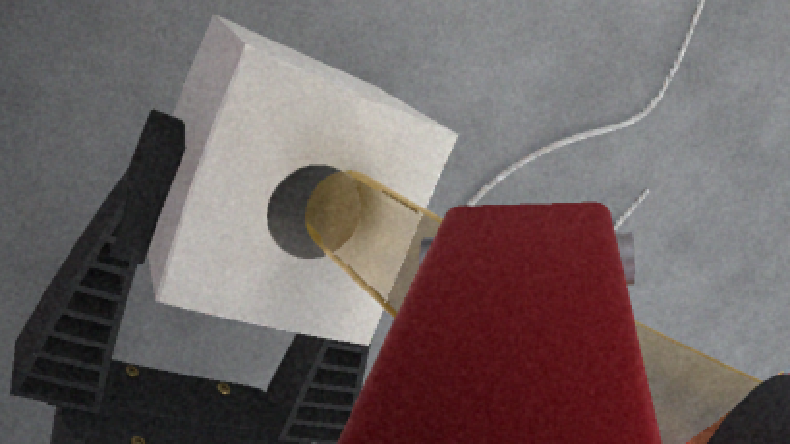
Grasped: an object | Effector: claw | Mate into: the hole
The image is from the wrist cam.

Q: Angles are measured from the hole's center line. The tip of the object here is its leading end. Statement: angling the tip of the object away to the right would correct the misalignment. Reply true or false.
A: true

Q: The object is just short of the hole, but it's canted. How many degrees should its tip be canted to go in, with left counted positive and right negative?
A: -3°

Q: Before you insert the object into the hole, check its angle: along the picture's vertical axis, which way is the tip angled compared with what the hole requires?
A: Down

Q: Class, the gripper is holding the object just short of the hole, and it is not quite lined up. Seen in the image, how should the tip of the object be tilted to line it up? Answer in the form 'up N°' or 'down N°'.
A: up 5°

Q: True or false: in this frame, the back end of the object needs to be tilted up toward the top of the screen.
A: False

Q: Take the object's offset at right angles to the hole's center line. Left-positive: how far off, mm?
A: -6.8 mm

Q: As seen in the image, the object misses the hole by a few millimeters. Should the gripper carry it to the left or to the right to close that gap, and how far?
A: To the left, 6.8 mm
